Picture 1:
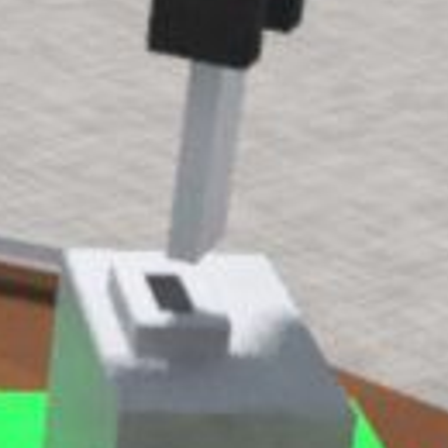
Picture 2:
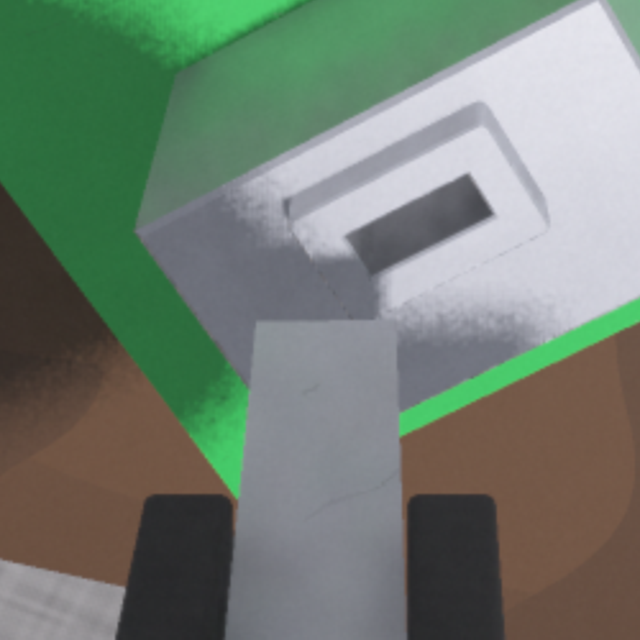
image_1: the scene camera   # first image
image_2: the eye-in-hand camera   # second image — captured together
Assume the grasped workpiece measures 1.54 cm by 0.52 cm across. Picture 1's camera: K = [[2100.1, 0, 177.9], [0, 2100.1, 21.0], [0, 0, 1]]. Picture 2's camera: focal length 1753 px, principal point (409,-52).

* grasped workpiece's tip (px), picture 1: (195,247)
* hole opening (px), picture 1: (169,291)
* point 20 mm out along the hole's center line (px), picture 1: (183,181)
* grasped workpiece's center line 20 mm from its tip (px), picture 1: (210,131)
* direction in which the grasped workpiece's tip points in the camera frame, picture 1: [-0.12, 0.96, 0.25]
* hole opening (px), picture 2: (419,227)
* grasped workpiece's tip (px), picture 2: (326,339)
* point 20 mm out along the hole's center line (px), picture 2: (421,323)
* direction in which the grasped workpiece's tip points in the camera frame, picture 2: [-0.03, -0.36, 0.93]
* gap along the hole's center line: 13 mm
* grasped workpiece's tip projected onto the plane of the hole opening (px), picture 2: (330,275)
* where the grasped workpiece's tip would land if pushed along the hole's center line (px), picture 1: (186,322)
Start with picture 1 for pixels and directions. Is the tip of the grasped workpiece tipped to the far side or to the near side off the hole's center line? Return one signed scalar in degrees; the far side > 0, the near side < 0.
-1
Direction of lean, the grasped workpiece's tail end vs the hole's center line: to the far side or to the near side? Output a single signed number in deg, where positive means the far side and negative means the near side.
+1
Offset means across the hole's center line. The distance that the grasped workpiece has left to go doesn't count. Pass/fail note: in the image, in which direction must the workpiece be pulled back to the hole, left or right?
Left
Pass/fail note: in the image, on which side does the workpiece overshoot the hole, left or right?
Right
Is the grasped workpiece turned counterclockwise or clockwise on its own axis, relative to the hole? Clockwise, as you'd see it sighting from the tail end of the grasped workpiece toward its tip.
clockwise
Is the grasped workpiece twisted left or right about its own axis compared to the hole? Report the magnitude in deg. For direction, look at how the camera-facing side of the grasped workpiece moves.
30 degrees left
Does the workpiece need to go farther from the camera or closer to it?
Farther from the camera, by 12 mm.
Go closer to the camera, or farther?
Farther.
